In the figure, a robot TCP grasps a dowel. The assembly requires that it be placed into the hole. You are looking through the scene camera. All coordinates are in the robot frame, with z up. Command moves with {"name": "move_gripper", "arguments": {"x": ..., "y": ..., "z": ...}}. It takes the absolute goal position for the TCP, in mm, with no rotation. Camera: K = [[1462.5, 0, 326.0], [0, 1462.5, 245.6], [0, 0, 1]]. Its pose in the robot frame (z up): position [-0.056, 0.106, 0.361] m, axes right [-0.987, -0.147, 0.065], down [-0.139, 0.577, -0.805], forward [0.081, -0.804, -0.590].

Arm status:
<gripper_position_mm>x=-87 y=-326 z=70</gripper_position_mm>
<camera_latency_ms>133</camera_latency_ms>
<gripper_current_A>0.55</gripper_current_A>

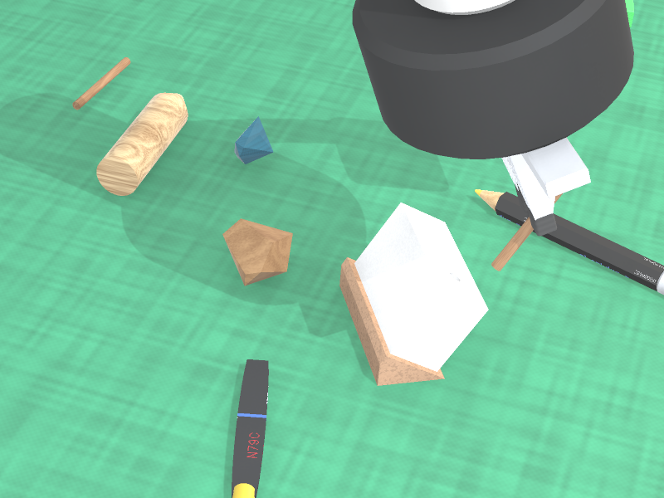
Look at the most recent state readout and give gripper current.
0.55 A

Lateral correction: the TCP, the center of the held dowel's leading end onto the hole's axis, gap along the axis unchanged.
{"name": "move_gripper", "arguments": {"x": -81, "y": -340, "z": 70}}
